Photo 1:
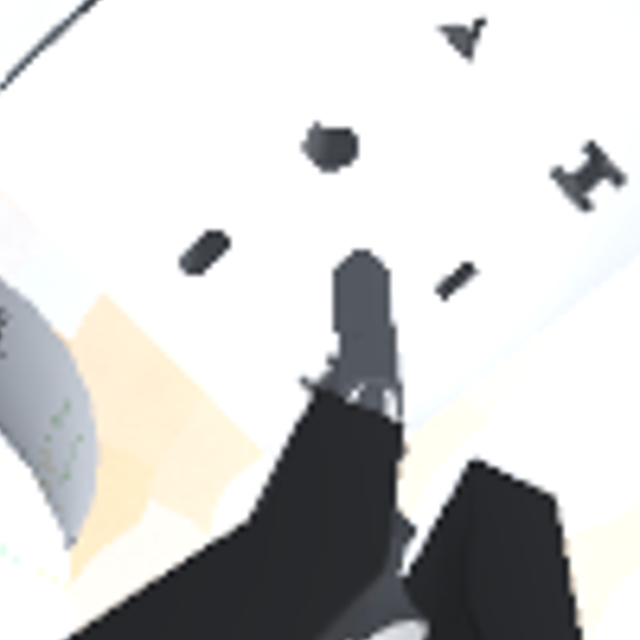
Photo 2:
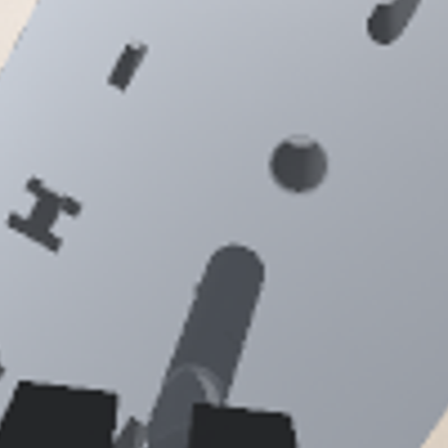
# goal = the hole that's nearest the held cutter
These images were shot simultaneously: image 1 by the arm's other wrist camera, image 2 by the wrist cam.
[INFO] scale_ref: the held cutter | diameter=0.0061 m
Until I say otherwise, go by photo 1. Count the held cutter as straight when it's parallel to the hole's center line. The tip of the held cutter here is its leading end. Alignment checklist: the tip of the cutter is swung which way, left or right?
left
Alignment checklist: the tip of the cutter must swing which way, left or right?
right
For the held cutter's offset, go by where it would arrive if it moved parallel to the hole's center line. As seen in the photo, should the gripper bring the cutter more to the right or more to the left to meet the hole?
It should bring it more to the left.
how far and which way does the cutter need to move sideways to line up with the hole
5.5 mm left
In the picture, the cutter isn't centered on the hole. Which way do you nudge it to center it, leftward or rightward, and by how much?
Leftward, 5.5 mm
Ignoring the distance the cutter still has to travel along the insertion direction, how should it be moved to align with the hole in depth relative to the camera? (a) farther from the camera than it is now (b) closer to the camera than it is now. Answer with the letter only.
b
